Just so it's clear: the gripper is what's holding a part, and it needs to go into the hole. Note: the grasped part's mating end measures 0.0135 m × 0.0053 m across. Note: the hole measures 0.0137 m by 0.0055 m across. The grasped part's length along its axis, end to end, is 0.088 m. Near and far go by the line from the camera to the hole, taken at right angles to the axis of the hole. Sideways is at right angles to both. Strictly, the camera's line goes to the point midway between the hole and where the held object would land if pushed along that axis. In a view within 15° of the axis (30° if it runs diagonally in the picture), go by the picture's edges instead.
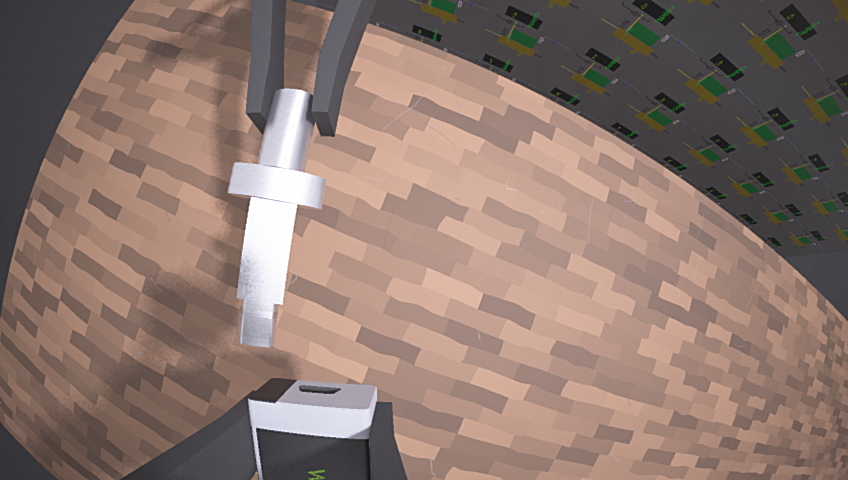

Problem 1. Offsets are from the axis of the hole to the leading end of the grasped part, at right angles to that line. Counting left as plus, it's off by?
21.1 mm
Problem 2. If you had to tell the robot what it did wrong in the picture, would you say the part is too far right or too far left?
I'd say it's too far left.
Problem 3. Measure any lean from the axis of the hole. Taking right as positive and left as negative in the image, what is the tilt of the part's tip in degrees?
-6.9°
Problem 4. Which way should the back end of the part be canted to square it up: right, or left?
It should be canted left.
